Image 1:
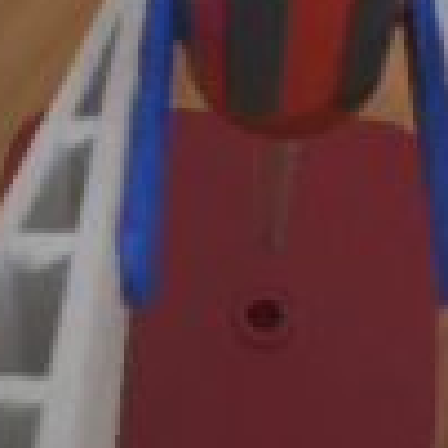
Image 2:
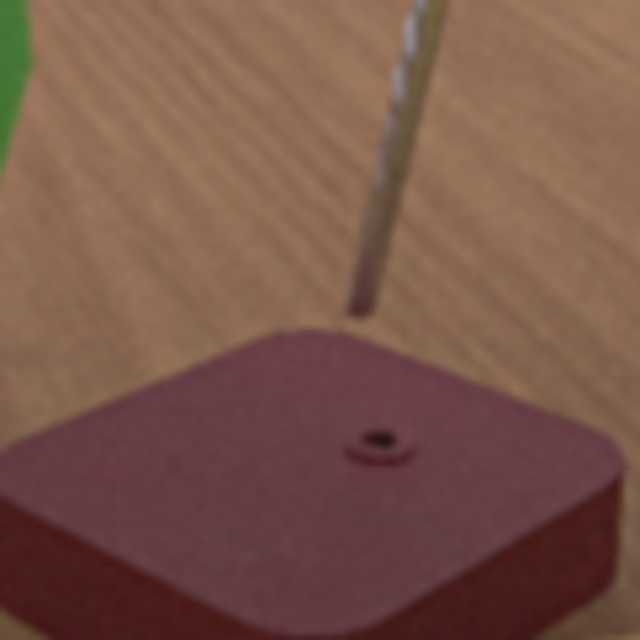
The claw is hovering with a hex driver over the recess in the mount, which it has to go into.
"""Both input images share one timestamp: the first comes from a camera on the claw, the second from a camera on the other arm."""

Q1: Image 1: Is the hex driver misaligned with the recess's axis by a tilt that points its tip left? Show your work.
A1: Tip at (266, 235)
50 mm back along its center line: (279, 109)
If it were straight, that would be at (262, 34)
The difference has a component of 15.2 px right
At about 8.86 px/mm, that's 15.2 / 8.86 = 1.7 mm
Its back end leans asin(1.7 / 50) = 2° that way, so its tip points left
Answer: Yes
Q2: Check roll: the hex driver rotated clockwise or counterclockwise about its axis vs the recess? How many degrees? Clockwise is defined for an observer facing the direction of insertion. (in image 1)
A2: Unclear from this view: probably between 2° clockwise and 33° counterclockwise. A closer look or another angle would help.
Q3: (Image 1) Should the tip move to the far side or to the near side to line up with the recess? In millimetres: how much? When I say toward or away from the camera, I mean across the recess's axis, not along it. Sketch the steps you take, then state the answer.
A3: Image 1: tip at (266, 235), recess at (264, 314)
Image 2: tip at (356, 312), recess at (379, 439)
Let g be the gap along the axis, d the offset away from image 1's camera, and s the offset to the right in image 1
s ≈ 0.5 mm
In image 1 it looks 11.5 mm out along the axis: 0.4 g + 0.91 d = 11.5
In image 2 it looks 16.7 mm out along the axis: 0.9 g + 0.25 d + 0.36 s = 16.7
Solving: g = 16.9 mm, d = 5.2 mm
Answer: 5.2 mm to the near side
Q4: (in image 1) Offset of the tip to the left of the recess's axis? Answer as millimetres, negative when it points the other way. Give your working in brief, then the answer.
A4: Tip at (266, 235), recess at (264, 314)
Gap along the axis ≈ 17.0 mm
Pushed straight in, it lands at (267, 285)
Its miss has a component of 3.5 px right
Scale that way ≈ 6.49 px/mm
Offset = 3.5 / 6.49 = 0.5 mm
Answer: -0.5
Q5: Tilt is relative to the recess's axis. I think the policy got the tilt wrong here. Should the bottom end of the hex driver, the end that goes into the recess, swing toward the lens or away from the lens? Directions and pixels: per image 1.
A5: toward
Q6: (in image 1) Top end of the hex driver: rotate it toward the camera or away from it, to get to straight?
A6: Away
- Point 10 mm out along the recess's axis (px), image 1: (263, 287)
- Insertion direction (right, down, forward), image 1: [0.00, 0.65, 0.76]
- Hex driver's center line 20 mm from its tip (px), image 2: (387, 183)
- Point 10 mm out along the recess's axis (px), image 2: (382, 371)
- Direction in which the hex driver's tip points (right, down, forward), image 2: [-0.21, 0.95, 0.25]
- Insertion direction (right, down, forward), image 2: [-0.04, 0.98, 0.17]
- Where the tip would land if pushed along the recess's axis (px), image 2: (352, 427)
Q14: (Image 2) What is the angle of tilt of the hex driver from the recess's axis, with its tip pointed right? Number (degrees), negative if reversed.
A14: -10
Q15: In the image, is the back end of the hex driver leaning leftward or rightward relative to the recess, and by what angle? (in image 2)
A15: Rightward, 10°
